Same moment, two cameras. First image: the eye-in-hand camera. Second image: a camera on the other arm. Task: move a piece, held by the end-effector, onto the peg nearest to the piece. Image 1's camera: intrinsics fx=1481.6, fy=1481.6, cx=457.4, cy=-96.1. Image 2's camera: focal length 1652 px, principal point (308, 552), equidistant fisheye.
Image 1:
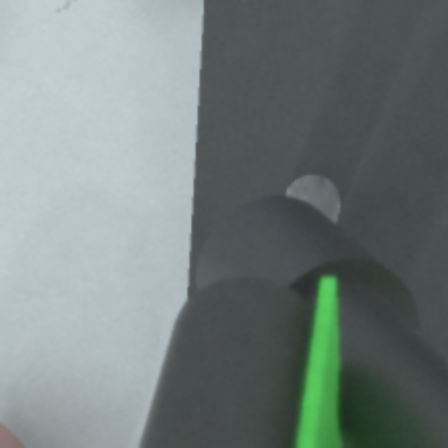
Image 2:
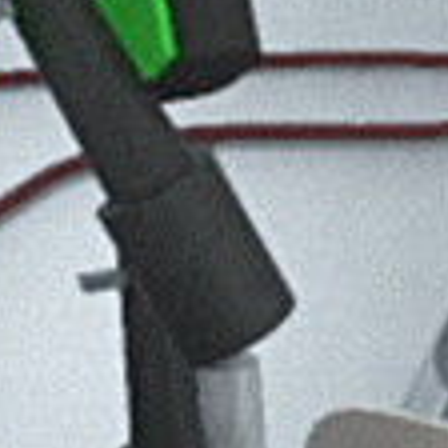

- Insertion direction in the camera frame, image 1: [-0.04, 0.05, 1.00]

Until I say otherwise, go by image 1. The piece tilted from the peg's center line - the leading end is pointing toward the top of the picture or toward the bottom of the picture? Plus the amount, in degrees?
8 degrees up

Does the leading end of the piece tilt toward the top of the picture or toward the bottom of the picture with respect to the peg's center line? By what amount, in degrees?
8 degrees up
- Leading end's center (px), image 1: (268, 268)
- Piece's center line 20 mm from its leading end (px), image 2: (136, 153)

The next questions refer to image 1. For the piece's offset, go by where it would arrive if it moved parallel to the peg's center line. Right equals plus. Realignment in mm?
2 mm

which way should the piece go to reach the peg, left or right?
right

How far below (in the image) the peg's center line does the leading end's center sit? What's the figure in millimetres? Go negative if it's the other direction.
0
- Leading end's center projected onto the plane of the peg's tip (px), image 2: (243, 358)
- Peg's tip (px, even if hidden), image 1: (289, 263)
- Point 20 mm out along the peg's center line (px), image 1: (269, 317)
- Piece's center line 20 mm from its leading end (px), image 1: (355, 358)
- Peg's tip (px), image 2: (228, 361)
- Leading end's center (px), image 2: (241, 332)
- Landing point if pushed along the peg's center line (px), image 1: (271, 262)

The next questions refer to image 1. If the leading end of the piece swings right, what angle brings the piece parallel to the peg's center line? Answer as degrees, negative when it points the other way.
23

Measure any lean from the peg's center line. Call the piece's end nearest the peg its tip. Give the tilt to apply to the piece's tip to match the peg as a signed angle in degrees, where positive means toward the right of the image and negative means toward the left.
+23°

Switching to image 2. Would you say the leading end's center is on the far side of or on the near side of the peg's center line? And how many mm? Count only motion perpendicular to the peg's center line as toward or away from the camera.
0 mm
